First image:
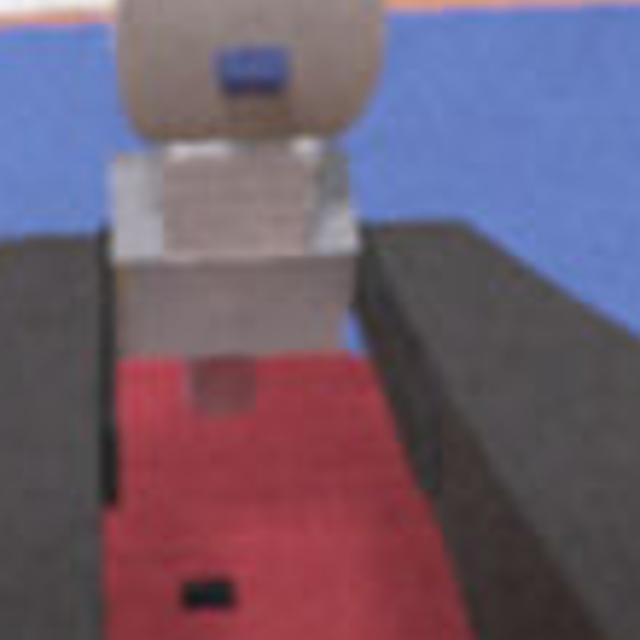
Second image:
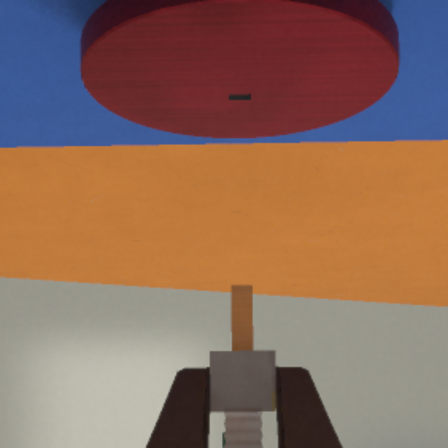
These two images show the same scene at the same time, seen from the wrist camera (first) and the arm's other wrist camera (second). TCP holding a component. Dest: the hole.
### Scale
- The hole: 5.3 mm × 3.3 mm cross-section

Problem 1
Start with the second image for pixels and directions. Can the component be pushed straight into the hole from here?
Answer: Yes. It's lined up and straight, so slide it straight in.
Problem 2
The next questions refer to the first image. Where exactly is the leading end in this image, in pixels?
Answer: (220, 397)
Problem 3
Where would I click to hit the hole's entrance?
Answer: (208, 594)
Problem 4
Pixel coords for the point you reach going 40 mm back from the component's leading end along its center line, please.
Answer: (238, 104)
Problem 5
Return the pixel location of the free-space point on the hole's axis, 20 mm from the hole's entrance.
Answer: (213, 516)
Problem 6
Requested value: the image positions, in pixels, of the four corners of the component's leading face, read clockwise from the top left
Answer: (186, 380), (252, 377), (255, 414), (188, 416)
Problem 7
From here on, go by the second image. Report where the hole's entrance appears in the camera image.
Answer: (239, 97)
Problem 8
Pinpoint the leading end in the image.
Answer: (241, 286)
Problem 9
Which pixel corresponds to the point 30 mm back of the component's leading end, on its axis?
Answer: (243, 414)
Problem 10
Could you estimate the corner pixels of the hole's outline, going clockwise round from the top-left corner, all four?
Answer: (228, 94), (251, 94), (250, 99), (228, 100)
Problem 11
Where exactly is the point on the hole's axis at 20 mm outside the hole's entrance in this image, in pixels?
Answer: (240, 182)
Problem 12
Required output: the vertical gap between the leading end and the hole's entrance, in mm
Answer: 44.2 mm
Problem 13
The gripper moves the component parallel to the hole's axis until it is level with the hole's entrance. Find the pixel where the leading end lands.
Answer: (239, 97)
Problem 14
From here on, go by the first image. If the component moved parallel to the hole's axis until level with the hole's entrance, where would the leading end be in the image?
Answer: (208, 594)
